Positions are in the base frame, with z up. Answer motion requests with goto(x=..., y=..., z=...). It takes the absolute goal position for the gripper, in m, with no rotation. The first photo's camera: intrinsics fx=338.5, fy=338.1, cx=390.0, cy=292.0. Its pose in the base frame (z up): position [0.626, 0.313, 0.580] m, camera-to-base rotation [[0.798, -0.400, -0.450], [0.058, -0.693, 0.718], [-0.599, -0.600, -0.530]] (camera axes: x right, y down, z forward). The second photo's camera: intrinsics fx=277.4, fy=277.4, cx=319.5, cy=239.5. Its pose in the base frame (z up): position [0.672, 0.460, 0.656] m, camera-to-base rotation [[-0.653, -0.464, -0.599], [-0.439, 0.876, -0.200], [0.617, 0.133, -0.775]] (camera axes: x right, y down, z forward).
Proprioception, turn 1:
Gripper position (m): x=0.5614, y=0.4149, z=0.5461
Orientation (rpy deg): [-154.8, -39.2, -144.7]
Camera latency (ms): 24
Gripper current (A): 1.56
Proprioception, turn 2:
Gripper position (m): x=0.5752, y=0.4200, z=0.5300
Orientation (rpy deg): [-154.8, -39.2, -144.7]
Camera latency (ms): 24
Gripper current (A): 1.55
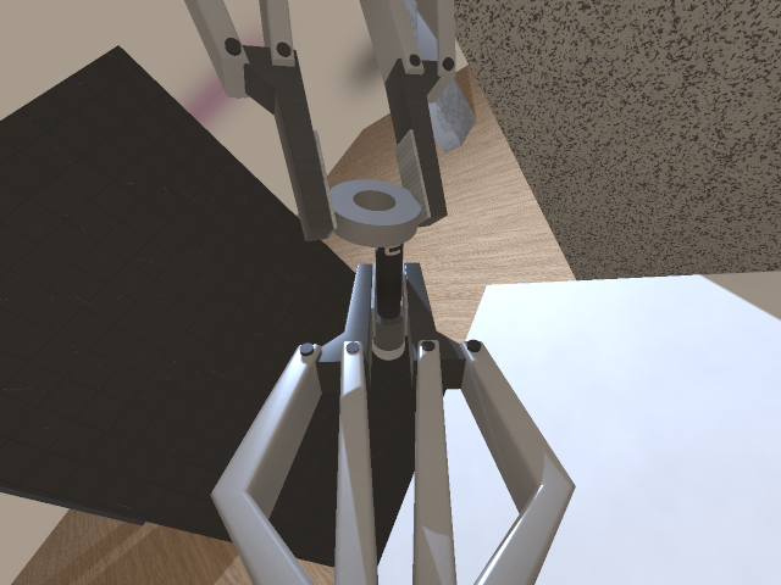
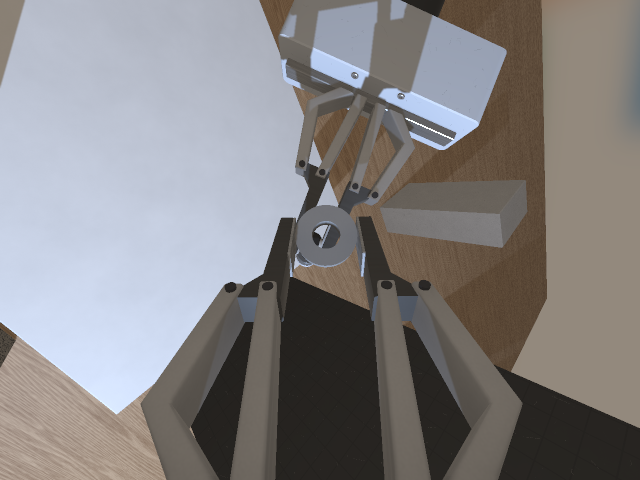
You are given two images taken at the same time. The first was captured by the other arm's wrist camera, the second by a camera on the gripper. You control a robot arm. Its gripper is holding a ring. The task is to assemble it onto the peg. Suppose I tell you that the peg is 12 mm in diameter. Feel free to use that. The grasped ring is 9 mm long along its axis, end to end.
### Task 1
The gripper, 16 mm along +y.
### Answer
goto(x=0.5752, y=0.4360, z=0.5300)

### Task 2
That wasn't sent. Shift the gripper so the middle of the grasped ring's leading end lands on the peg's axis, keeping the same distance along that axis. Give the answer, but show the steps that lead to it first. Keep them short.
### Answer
Now at x=0.5752, y=0.4200, z=0.5300
Move by x=0.0050, y=0.0042, z=-0.0039
x: 0.5752 + 0.0050 = 0.5802
y: 0.4200 + 0.0042 = 0.4242
z: 0.5300 - 0.0039 = 0.5261
=> goto(x=0.5802, y=0.4242, z=0.5261)

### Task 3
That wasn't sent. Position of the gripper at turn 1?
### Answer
x=0.5614, y=0.4149, z=0.5461
